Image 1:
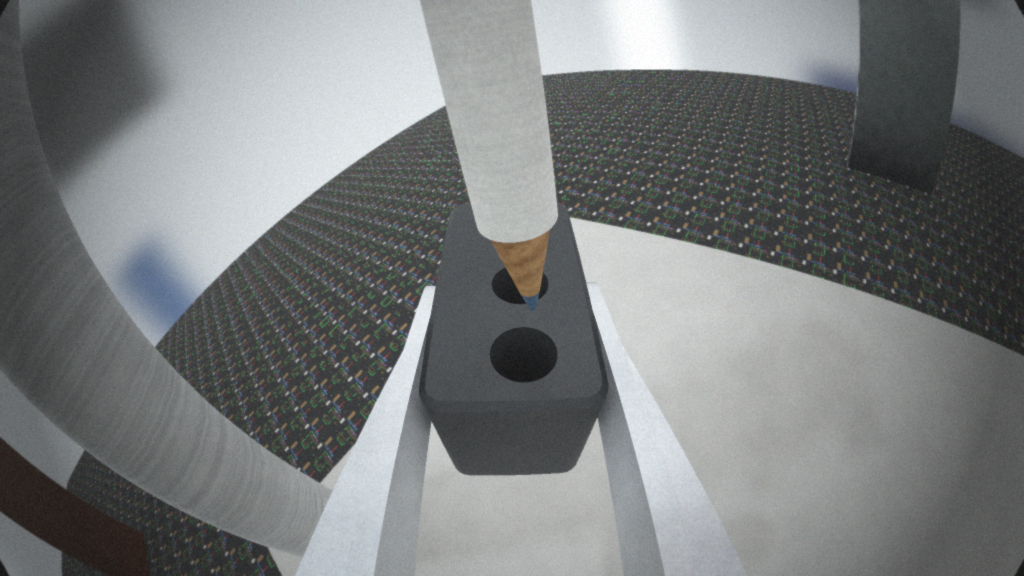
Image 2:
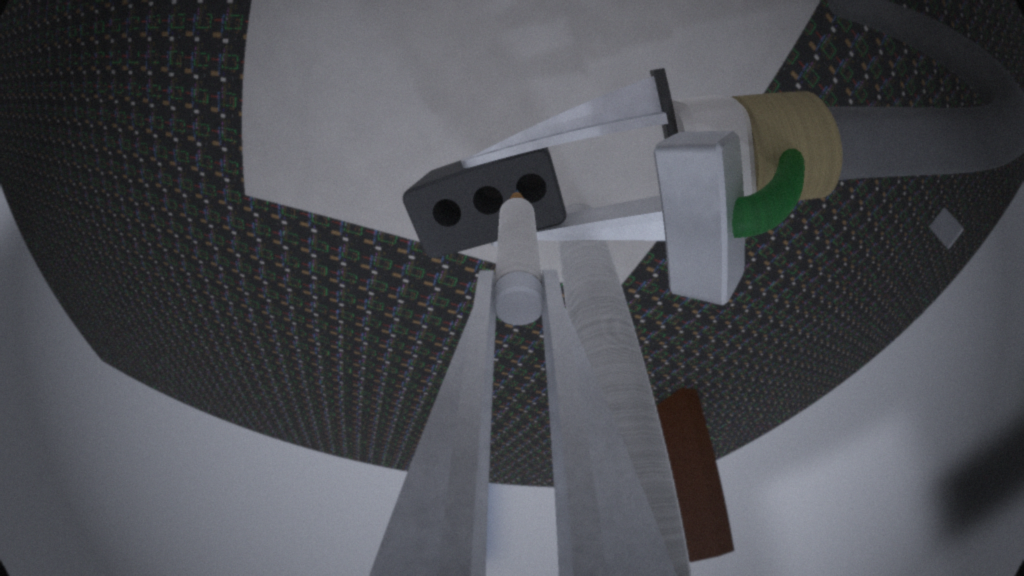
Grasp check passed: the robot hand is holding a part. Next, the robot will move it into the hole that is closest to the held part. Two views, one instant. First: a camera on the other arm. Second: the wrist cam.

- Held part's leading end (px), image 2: [516, 191]
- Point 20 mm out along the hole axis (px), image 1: [524, 298]
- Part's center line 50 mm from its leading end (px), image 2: [517, 237]
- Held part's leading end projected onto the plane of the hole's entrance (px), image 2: [517, 187]
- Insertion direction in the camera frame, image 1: [0.02, 0.71, 0.70]
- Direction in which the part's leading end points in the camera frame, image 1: [0.15, 0.70, 0.70]
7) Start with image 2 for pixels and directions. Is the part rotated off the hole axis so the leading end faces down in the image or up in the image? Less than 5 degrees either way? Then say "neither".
Up
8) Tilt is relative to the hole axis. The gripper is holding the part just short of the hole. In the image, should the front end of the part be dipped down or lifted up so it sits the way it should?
down
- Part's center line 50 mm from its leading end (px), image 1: [496, 106]
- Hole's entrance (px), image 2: [531, 188]
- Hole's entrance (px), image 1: [523, 353]
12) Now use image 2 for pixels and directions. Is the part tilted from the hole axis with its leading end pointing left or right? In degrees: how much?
Left, 3 degrees
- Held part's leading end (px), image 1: [532, 308]
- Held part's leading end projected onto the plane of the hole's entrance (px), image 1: [532, 330]
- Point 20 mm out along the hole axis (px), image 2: [531, 197]
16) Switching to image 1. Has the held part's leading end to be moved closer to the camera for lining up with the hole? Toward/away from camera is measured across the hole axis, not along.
Yes
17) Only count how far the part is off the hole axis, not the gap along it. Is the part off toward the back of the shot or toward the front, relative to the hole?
Toward the back
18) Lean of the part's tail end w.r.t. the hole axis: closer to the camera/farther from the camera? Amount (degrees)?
Closer, 1 degree
